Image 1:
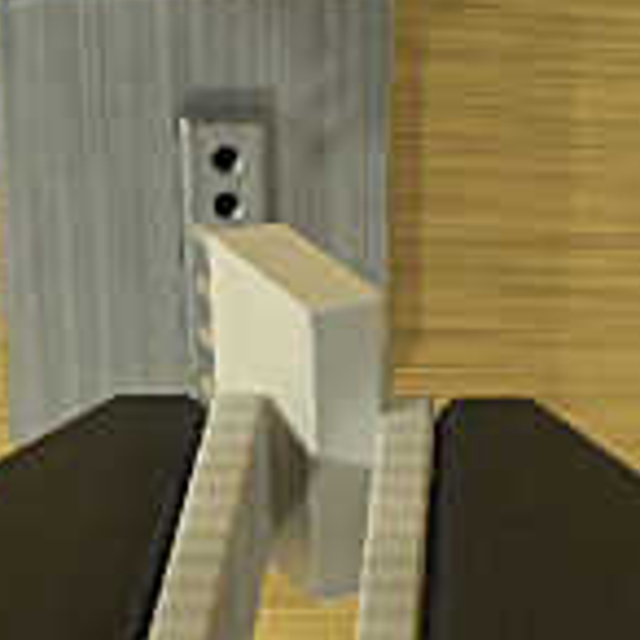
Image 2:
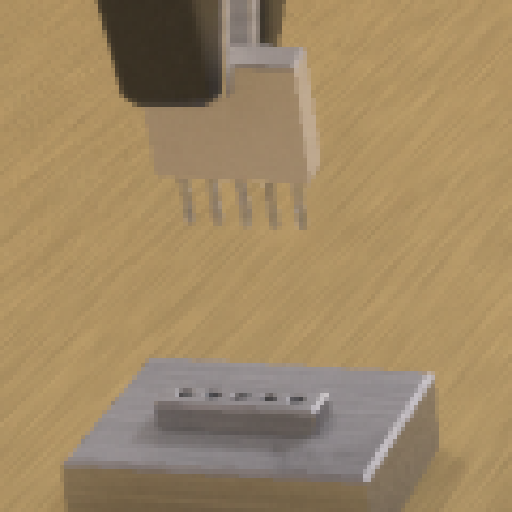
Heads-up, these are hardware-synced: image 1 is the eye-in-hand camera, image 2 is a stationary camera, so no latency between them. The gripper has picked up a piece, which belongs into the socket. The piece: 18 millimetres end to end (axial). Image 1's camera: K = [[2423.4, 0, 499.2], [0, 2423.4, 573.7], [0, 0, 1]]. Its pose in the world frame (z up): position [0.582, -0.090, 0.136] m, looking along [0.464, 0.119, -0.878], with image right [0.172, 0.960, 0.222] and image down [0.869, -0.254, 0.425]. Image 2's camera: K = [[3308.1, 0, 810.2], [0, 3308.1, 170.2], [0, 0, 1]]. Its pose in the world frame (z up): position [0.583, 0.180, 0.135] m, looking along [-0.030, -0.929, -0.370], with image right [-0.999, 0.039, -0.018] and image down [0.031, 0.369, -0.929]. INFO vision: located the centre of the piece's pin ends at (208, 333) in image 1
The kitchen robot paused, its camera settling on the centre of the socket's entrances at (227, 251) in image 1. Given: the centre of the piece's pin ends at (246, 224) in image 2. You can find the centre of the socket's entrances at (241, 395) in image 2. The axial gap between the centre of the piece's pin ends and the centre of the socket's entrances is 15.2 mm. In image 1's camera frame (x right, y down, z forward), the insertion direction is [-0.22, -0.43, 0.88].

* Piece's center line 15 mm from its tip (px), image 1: (325, 434)
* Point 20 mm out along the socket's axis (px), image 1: (280, 382)
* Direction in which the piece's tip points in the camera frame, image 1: [-0.43, -0.37, 0.82]
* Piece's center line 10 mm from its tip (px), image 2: (232, 129)
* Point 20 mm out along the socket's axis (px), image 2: (222, 184)
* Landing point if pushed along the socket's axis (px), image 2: (260, 382)
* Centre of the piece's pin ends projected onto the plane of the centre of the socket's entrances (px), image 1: (176, 238)
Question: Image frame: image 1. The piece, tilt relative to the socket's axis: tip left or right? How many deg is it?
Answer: Left, 13°
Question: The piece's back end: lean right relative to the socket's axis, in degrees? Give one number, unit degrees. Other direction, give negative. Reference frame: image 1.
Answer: +13
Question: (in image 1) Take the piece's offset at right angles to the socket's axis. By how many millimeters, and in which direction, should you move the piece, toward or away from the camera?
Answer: 1.7 mm away from the camera
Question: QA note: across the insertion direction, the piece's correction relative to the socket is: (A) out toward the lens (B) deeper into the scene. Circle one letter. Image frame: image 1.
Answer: B
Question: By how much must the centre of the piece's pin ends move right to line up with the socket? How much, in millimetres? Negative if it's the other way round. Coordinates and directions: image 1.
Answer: +2.4
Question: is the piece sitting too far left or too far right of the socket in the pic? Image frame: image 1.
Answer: too far left
